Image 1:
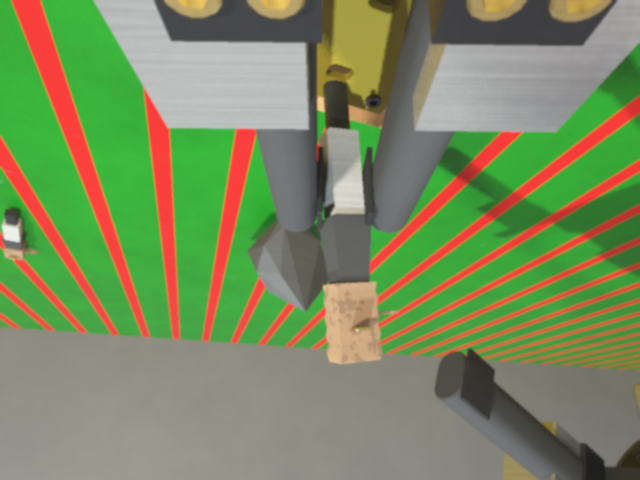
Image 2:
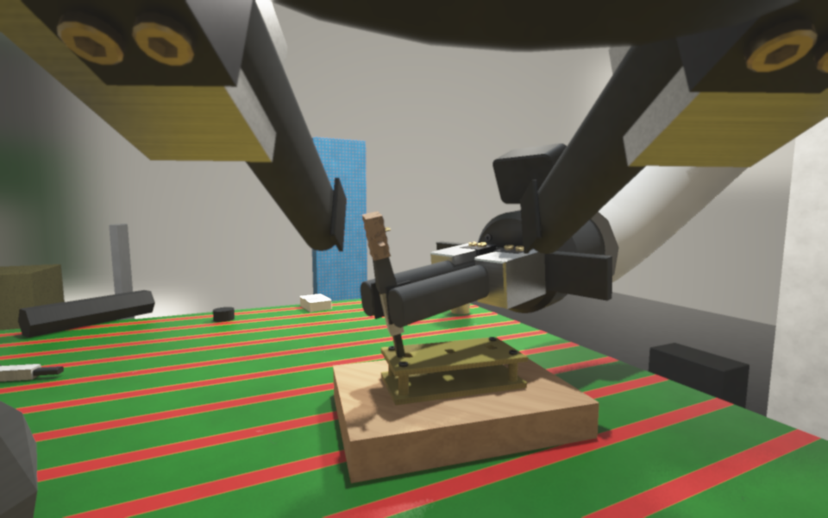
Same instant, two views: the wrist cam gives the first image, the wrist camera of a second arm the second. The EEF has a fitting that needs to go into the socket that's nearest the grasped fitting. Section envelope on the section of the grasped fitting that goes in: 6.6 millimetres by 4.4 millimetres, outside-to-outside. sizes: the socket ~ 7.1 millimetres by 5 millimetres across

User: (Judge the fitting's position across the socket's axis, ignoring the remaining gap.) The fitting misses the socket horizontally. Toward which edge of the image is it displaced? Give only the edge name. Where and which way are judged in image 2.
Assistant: left

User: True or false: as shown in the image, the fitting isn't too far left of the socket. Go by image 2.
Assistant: False

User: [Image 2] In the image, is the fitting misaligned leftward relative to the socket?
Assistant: Yes

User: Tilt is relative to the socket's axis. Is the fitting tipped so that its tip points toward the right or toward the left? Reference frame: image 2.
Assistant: Its tip points toward the right.

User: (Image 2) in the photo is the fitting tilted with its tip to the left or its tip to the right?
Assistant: right

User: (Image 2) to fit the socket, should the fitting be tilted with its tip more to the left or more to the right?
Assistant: left

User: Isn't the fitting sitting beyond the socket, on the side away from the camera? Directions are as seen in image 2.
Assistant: No

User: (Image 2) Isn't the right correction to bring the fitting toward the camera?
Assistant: No

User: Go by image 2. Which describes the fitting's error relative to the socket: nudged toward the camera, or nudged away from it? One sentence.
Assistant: It's nudged toward the camera.

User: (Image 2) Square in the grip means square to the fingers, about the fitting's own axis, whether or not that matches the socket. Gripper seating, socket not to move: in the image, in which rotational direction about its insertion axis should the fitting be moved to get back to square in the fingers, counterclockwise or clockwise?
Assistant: Counterclockwise

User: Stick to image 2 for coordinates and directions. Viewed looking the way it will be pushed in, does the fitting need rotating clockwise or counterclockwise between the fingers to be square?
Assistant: counterclockwise

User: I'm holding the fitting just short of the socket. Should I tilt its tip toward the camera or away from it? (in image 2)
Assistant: Toward the camera.
